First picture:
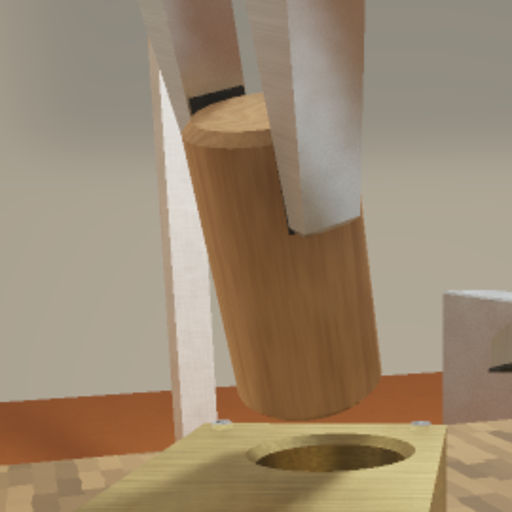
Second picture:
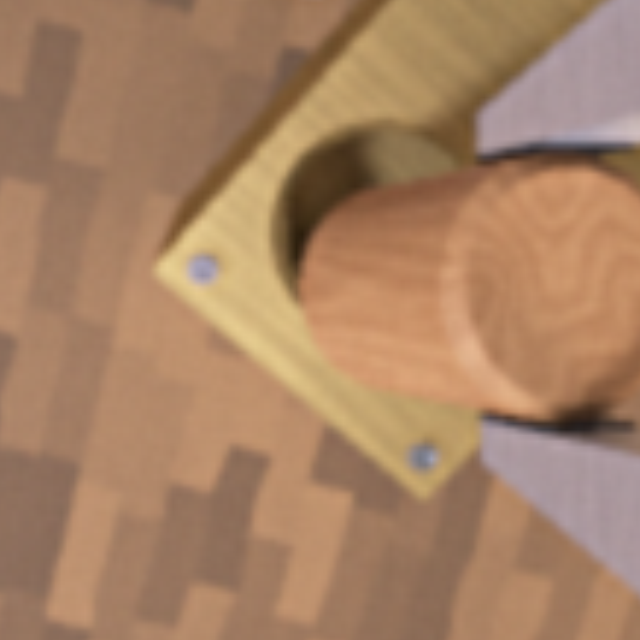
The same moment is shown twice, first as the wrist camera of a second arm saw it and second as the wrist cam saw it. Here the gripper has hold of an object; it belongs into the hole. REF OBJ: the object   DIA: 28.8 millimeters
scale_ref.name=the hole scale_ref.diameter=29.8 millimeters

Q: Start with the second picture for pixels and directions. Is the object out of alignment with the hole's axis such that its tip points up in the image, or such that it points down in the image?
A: Down

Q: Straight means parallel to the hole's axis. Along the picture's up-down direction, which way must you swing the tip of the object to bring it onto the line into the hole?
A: Upward

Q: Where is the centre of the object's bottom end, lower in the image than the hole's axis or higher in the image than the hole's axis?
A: Lower

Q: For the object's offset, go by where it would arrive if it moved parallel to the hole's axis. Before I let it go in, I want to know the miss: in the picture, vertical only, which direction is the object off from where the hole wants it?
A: Down

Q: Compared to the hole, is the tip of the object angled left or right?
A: Left.

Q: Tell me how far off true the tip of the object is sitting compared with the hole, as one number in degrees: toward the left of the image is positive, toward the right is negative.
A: 16°
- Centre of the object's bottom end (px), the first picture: (311, 387)
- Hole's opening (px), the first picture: (330, 450)
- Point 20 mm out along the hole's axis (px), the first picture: (327, 350)
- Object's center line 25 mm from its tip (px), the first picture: (291, 271)
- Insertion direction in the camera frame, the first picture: [0.01, 0.97, 0.23]
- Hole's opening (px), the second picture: (382, 232)
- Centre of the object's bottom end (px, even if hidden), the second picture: (392, 288)
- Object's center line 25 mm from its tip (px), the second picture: (462, 287)
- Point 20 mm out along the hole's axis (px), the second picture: (392, 263)
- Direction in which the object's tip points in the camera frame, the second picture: [-0.32, 0.01, 0.95]
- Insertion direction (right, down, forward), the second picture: [-0.04, -0.25, 0.97]
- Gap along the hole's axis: 12.2 mm
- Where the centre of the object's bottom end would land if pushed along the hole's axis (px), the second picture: (386, 268)
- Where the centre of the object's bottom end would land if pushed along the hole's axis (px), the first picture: (313, 446)

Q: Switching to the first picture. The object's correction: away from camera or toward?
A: Toward the camera.

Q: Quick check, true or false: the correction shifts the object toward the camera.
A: True
